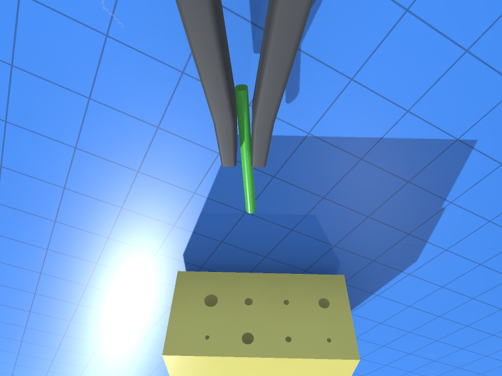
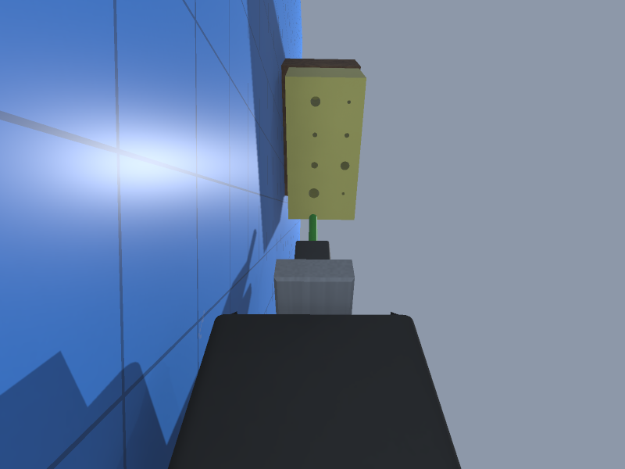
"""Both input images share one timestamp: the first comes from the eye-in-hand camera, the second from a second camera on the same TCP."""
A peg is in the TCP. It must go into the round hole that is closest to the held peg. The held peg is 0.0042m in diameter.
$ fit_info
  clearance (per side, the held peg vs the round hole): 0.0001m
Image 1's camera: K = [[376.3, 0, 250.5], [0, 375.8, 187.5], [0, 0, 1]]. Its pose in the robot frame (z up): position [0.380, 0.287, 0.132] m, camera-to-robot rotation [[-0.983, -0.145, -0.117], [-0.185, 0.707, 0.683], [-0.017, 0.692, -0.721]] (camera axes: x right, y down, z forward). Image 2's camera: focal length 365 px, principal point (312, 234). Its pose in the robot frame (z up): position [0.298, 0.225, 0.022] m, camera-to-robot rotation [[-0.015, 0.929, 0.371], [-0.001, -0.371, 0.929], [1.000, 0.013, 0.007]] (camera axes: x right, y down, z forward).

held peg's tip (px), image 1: (250, 209)
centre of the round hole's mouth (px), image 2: (314, 165)
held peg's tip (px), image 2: (313, 217)
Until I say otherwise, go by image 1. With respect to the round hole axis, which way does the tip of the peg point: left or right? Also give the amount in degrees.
right, 4°
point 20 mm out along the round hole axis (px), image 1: (249, 281)
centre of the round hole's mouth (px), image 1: (248, 301)
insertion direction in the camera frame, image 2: [0.00, -0.52, 0.85]
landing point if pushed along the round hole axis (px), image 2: (313, 165)
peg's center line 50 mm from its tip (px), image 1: (242, 106)
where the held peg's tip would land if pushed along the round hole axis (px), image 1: (248, 300)
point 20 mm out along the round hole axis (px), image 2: (314, 176)
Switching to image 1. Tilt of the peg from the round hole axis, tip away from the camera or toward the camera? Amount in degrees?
0°
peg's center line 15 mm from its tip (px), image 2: (313, 234)
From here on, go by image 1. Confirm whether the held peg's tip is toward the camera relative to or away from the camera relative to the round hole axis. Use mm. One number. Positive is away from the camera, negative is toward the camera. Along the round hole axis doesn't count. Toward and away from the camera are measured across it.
0.8
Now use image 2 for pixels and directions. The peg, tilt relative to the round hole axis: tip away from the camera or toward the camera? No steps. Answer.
toward
